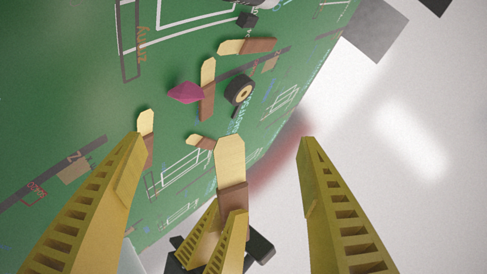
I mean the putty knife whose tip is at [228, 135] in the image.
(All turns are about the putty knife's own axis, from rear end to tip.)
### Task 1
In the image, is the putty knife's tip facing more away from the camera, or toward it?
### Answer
toward
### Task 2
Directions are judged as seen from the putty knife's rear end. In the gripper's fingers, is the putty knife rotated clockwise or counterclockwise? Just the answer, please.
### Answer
counterclockwise
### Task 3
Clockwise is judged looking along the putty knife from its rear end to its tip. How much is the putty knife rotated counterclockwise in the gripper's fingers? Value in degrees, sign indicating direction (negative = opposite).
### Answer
18
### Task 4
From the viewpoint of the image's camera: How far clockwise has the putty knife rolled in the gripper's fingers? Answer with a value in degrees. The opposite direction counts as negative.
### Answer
18
